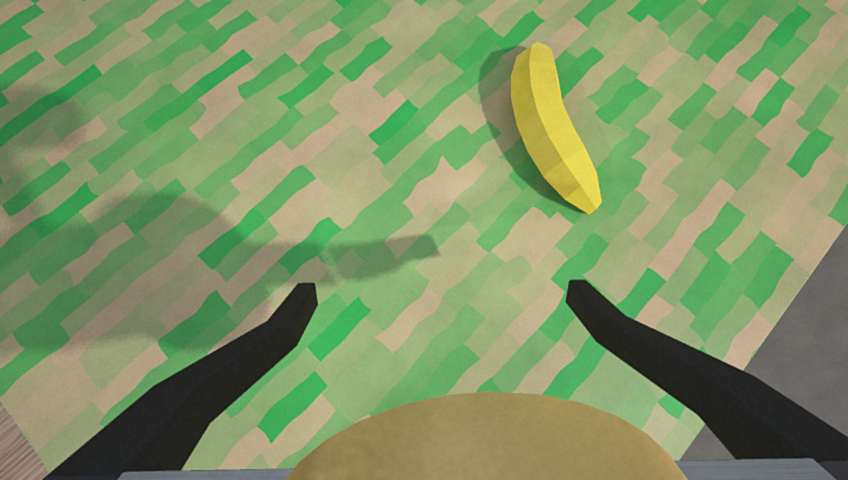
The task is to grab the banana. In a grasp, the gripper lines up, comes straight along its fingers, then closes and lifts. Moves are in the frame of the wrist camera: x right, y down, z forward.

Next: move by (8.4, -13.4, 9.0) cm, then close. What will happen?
It's held firmly, and lifts cleanly.

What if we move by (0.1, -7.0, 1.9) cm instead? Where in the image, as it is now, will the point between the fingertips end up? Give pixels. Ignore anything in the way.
(442, 143)

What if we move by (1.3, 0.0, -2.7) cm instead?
(483, 305)

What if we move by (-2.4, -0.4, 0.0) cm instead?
(386, 285)

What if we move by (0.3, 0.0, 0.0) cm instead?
(449, 292)
